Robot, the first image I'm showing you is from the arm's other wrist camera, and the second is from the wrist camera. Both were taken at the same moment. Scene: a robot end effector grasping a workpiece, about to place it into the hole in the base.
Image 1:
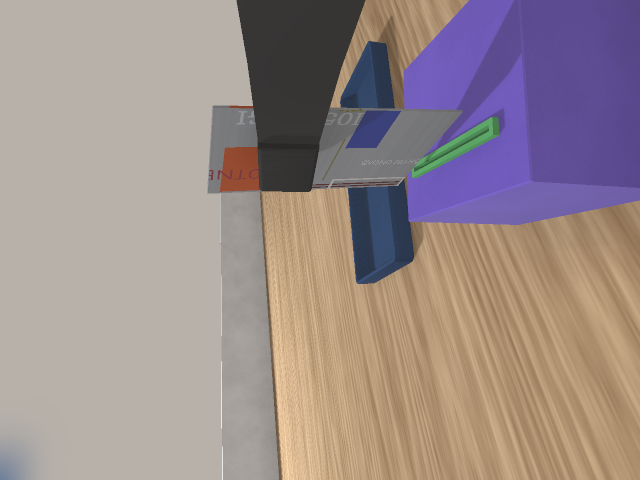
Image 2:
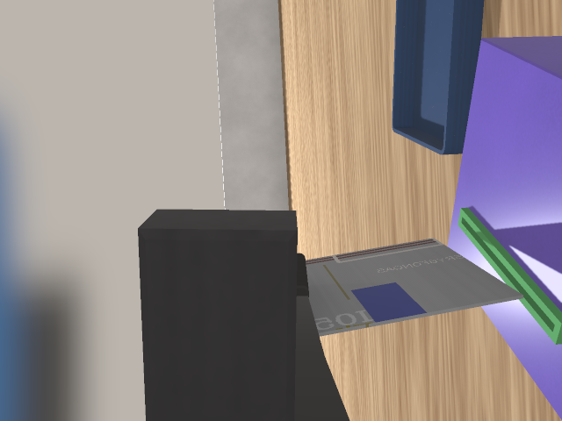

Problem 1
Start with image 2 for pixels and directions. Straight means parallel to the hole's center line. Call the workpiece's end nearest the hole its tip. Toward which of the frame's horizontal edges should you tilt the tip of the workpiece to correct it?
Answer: Toward the bottom edge
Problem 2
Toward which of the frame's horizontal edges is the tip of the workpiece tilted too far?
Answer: Toward the top edge
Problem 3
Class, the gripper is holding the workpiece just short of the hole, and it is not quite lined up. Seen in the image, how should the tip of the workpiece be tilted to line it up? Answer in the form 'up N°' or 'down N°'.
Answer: down 6°
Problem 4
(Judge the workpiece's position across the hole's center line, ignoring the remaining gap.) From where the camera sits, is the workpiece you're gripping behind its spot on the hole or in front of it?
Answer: Behind
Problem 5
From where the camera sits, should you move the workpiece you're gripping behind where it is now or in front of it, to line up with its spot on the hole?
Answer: In front
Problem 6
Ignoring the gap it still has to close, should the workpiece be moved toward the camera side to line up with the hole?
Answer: Yes
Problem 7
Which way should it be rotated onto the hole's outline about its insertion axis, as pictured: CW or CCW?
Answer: CW
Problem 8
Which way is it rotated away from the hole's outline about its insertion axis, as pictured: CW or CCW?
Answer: CCW
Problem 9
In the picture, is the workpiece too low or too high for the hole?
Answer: It's too high in the picture.
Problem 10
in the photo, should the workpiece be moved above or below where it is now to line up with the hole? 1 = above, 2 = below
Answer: 2
